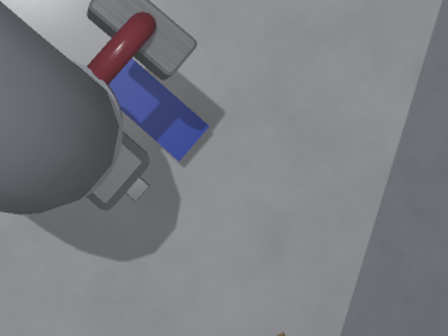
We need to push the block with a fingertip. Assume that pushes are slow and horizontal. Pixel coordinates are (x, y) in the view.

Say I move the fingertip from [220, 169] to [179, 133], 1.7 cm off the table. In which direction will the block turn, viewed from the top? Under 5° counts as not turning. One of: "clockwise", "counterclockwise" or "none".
none
